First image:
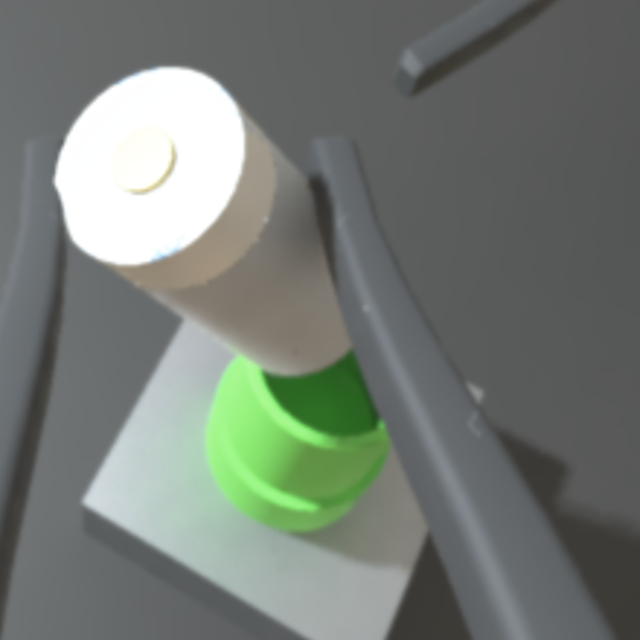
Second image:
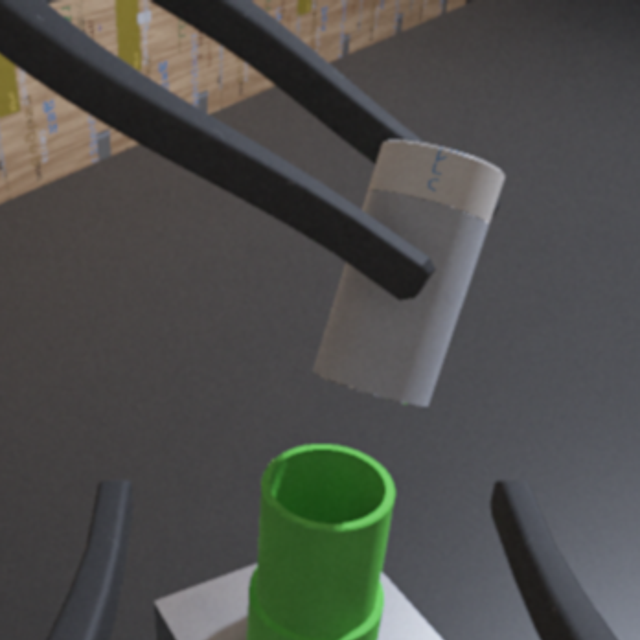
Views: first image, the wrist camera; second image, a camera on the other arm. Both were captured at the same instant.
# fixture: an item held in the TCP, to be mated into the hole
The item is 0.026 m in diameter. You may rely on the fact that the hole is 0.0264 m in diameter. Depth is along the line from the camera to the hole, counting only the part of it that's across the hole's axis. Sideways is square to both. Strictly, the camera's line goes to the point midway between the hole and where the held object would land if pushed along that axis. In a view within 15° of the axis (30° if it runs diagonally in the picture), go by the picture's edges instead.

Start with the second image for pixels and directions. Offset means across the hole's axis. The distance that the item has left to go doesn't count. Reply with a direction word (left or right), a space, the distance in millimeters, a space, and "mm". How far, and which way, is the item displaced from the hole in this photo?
right 6.6 mm
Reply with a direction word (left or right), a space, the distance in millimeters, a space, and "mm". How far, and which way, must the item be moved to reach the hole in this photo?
left 6.6 mm
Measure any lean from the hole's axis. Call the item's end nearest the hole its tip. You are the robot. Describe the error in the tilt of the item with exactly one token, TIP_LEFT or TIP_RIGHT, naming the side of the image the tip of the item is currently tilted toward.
TIP_LEFT
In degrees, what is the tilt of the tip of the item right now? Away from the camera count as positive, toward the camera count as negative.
-28°
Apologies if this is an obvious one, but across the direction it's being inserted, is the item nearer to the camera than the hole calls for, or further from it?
further
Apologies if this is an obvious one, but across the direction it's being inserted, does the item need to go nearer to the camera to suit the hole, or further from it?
nearer
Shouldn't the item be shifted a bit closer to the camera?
Yes
